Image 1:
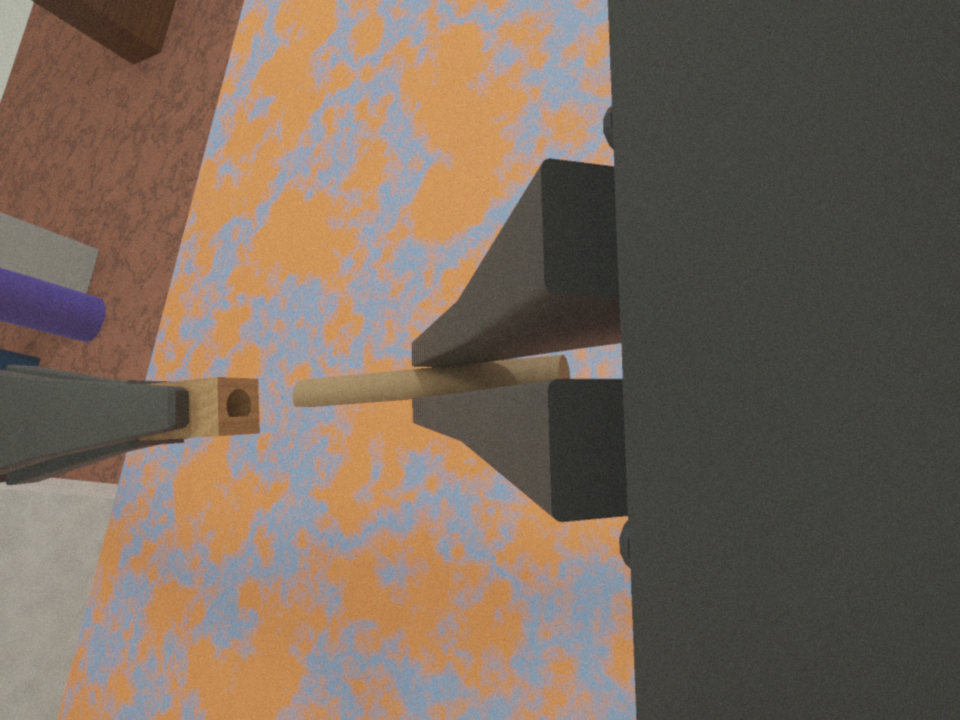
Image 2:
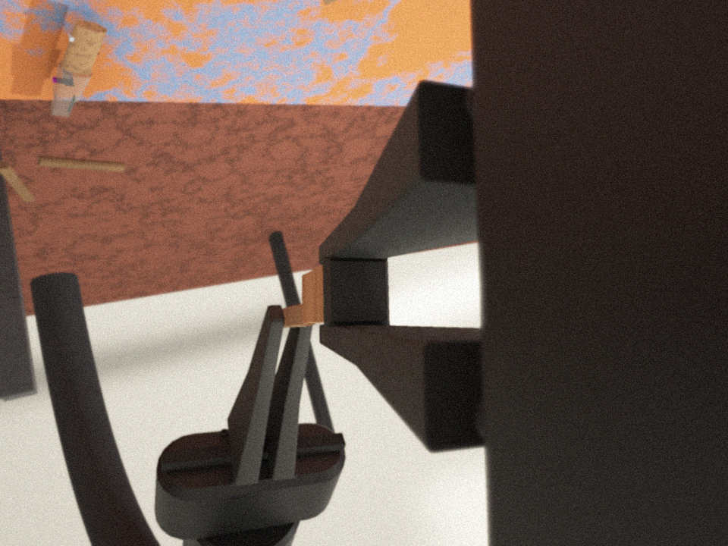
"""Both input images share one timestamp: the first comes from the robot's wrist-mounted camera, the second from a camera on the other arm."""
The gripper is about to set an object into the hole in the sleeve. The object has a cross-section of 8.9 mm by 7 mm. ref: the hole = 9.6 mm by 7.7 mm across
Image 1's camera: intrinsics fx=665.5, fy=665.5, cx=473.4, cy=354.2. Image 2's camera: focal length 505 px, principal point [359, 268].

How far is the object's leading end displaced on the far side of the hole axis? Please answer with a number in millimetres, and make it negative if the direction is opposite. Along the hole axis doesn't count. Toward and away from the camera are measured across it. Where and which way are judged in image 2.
+0.1
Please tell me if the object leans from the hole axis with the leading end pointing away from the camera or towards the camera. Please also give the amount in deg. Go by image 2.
0°
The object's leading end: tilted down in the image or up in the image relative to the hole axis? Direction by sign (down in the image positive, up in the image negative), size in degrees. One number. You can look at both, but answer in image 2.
0
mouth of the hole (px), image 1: [239, 406]
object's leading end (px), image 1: [303, 397]
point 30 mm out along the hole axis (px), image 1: [329, 398]
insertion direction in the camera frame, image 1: [-0.92, 0.09, 0.39]
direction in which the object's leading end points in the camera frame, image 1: [-0.92, 0.09, 0.39]
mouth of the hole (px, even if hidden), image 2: [325, 299]
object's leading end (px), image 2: [308, 314]
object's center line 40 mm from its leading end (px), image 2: [286, 317]
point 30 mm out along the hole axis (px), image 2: [303, 304]
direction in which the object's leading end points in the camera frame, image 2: [0.34, -0.12, -0.93]
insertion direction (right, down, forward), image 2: [0.34, -0.12, -0.93]
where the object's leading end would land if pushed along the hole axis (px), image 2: [327, 311]
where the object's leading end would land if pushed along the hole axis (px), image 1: [228, 403]
